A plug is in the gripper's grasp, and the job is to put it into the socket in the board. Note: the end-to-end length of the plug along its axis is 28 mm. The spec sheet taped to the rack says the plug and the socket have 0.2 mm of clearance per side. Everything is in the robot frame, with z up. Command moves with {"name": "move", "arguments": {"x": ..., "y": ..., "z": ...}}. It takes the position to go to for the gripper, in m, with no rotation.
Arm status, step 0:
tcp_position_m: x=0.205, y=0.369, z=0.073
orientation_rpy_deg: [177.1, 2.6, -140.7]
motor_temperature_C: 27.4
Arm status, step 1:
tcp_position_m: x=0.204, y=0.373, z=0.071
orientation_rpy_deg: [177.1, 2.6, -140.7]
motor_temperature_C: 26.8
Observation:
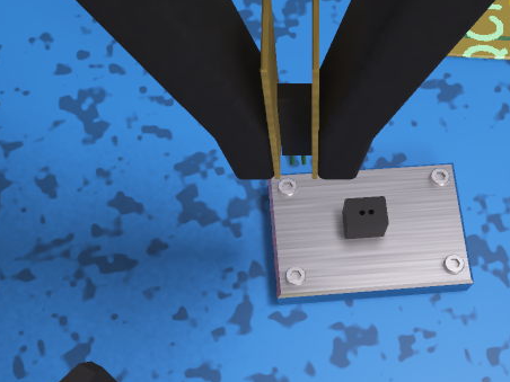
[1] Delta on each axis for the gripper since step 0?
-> x=-0.001, y=0.004, z=-0.002
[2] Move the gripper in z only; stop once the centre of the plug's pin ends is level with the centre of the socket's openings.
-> {"name": "move", "arguments": {"x": 0.204, "y": 0.373, "z": 0.030}}
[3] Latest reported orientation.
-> [177.1, 2.6, -140.7]
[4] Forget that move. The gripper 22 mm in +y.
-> {"name": "move", "arguments": {"x": 0.204, "y": 0.395, "z": 0.071}}
